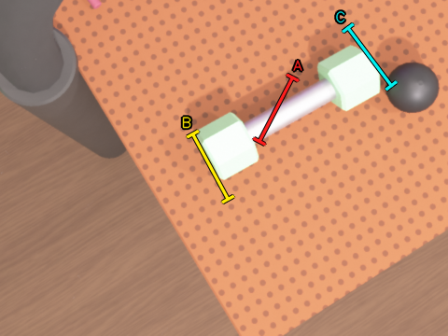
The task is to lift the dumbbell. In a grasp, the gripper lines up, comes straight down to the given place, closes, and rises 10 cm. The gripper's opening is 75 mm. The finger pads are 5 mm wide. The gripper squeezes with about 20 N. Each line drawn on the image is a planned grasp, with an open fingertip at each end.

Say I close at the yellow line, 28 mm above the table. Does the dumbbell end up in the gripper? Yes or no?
No
